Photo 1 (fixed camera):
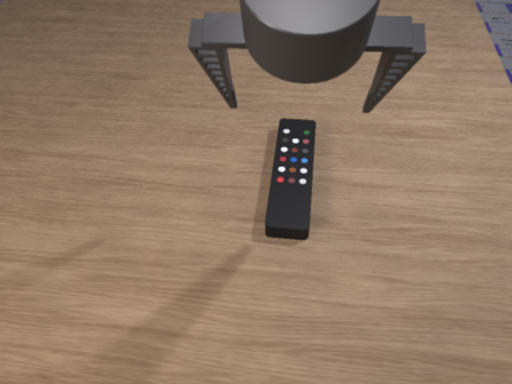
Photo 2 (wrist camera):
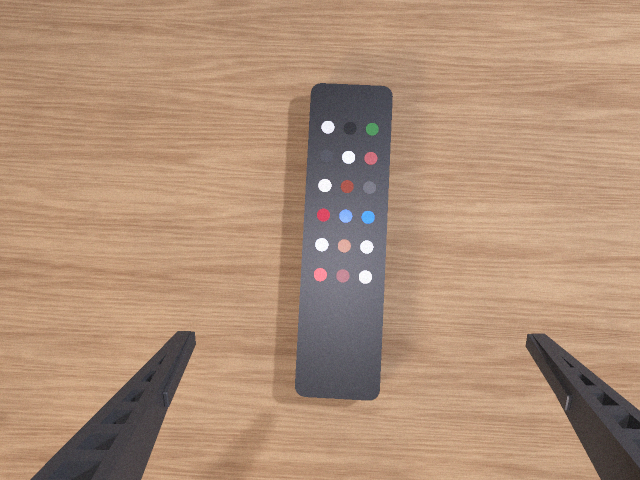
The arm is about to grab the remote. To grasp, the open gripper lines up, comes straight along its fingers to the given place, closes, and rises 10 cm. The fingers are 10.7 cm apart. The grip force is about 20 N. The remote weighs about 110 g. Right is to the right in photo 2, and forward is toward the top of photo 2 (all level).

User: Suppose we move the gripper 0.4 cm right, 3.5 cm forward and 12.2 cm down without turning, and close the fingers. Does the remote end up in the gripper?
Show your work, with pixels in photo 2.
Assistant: Open fingertips: (256, 250) and (451, 251)
Their height above the table: 0.9 cm
Way in: clear.
The fingers overlap it by 1.1 cm from their tips.
Width at the pads: 4.4 cm
Once gripped, the pads press on it head-on.
Weight: about 110 g
Center of mass: (344, 239)
The pads can hold that.
Answer: Yes.

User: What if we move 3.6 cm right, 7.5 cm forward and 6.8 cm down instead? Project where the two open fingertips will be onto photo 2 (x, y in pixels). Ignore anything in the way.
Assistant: (312, 157) and (547, 157)

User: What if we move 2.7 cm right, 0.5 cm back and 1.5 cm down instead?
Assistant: (283, 347) and (589, 349)

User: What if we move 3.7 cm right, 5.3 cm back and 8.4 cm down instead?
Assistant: (316, 432) and (545, 434)

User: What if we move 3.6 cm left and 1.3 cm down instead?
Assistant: (103, 333) and (408, 335)

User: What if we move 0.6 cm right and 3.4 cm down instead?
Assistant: (232, 328) and (510, 330)

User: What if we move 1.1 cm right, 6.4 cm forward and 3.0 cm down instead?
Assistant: (246, 164) and (522, 164)

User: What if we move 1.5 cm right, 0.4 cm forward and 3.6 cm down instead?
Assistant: (256, 317) and (532, 318)

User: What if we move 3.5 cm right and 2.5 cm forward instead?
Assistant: (303, 261) and (632, 263)
